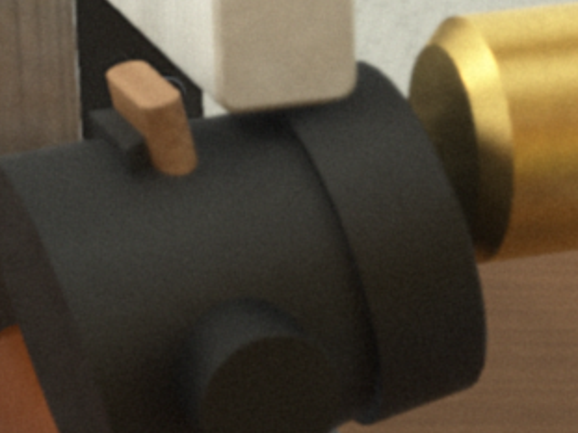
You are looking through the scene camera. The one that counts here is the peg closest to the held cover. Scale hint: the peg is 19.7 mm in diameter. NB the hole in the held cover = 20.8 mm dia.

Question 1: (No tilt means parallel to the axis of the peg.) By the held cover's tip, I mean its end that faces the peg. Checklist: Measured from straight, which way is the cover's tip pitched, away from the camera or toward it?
The tip is pitched 2.6° toward the camera.
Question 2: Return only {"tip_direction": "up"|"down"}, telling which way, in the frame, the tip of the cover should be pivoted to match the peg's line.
{"tip_direction": "down"}
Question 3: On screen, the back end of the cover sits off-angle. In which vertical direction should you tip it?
Up
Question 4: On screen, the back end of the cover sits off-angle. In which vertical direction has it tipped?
Down
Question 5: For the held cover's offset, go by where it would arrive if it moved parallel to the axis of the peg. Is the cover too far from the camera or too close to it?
Too far from the camera, by 1.2 mm.
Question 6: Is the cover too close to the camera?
No.
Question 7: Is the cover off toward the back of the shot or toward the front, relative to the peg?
Toward the back
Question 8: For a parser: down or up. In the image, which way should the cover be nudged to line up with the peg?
up
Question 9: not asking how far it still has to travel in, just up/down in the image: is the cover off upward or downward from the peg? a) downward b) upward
a
